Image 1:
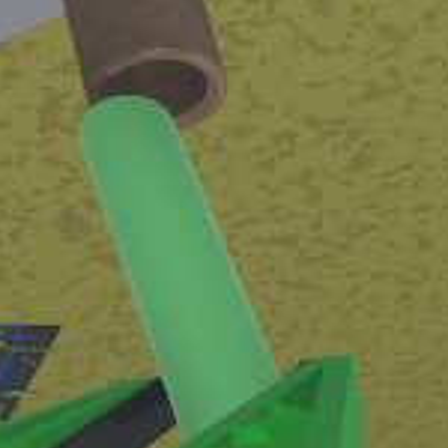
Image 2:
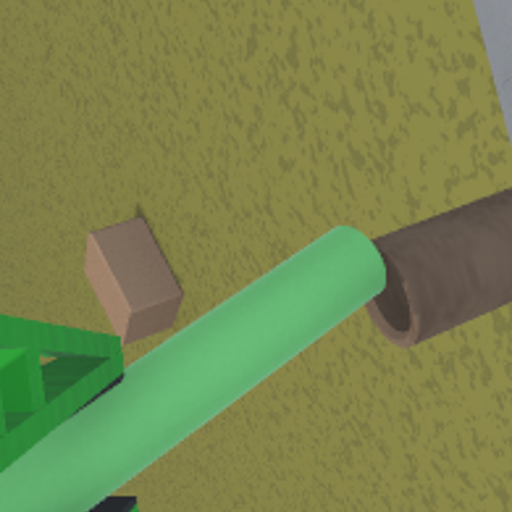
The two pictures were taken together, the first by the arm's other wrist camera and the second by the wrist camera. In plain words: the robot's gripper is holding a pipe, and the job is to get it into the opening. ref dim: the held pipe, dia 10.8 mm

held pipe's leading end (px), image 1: [127, 132]
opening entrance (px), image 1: [160, 95]
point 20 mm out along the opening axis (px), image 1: [198, 236]
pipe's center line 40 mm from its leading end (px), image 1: [218, 370]
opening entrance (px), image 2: [384, 296]
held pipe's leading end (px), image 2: [357, 260]
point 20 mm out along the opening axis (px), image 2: [257, 347]
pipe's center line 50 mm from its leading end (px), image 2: [58, 472]
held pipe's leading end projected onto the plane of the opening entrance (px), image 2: [366, 256]
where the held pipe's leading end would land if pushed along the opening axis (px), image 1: [124, 121]

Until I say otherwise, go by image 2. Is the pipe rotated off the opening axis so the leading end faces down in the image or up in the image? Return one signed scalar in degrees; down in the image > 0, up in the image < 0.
-12

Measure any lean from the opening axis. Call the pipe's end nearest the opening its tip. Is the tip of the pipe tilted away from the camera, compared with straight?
Yes

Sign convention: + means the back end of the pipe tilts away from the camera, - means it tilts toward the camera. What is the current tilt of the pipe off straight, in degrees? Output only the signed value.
-10

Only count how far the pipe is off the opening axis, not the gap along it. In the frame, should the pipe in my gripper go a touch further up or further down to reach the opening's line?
down

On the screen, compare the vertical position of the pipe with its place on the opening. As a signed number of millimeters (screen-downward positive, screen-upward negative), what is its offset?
-6.0 mm
